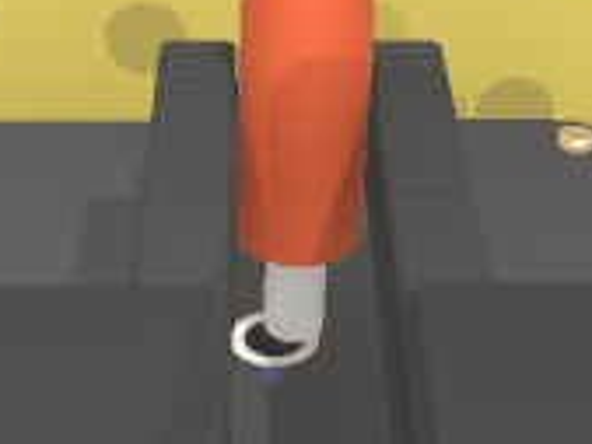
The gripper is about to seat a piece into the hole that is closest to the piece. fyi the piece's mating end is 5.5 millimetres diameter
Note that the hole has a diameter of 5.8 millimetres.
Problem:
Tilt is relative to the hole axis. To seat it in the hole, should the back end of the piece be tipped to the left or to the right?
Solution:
left

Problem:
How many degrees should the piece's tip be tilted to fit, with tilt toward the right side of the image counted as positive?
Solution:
1.7°

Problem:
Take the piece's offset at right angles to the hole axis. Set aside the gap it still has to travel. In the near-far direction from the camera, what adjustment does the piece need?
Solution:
Move it nearer the camera.

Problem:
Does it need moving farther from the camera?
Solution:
No.
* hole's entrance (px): (274, 338)
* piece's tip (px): (293, 330)
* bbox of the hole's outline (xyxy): [243, 319, 305, 357]
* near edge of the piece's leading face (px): (293, 343)
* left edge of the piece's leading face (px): (272, 330)
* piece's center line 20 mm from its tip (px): (301, 144)
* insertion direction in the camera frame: [-0.02, 0.90, 0.43]
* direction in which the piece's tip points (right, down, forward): [-0.05, 0.90, 0.43]

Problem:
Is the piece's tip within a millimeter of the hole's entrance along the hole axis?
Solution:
yes
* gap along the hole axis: 0 mm
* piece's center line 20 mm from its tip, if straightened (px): (295, 144)
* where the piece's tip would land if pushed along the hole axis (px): (293, 332)
